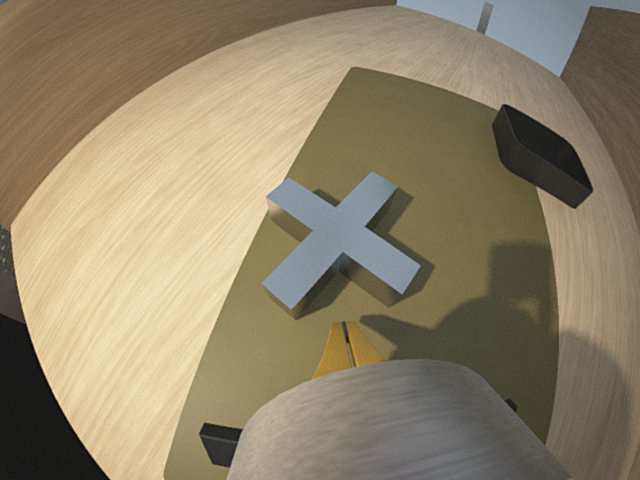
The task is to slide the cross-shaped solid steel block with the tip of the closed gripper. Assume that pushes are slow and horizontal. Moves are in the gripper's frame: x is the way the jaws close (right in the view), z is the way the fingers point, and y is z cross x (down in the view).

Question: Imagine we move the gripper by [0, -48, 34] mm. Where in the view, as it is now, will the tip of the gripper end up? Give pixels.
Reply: [340, 238]

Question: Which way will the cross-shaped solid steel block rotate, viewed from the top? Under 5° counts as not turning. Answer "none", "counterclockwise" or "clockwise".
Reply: none

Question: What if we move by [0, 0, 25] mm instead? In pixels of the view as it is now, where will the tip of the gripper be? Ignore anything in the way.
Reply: [339, 309]

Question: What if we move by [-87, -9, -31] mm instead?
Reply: [180, 326]

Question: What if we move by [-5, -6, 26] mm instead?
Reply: [333, 301]

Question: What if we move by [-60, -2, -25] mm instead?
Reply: [232, 338]

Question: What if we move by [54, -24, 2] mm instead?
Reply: [430, 283]
